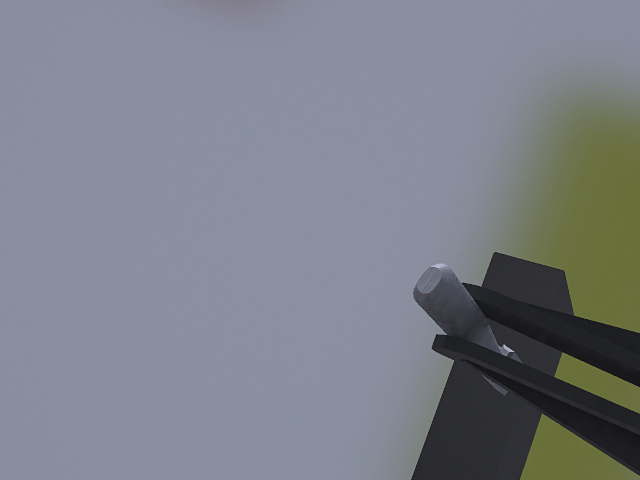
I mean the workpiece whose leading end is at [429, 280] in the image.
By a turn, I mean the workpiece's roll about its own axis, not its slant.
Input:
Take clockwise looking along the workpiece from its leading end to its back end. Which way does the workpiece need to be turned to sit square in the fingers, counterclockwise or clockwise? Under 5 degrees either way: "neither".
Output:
Counterclockwise
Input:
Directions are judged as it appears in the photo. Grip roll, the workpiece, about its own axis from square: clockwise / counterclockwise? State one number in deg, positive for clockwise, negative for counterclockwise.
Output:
18
